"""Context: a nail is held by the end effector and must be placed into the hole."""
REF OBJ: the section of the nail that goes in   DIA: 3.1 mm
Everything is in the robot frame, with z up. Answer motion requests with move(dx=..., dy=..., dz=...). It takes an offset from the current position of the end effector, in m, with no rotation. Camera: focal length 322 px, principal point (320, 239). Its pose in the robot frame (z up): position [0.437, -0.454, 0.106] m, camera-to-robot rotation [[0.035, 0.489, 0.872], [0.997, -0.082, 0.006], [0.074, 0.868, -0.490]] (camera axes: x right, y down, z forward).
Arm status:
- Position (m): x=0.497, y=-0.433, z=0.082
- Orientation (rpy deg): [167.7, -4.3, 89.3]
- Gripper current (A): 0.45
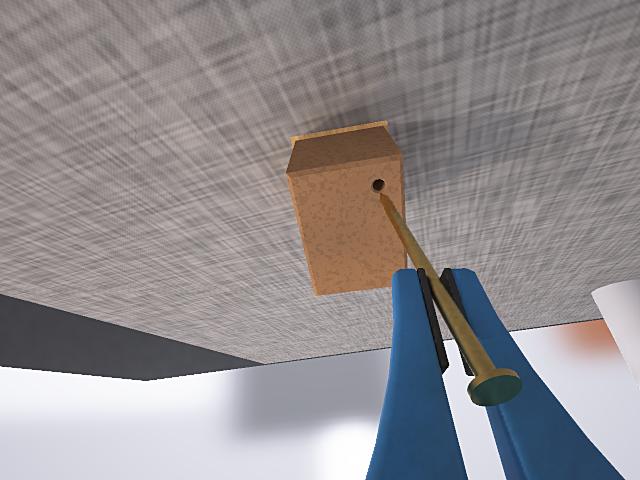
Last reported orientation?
[167.7, -4.3, 89.3]
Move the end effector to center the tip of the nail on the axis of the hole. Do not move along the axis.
move(dx=0.000, dy=0.000, dz=0.000)
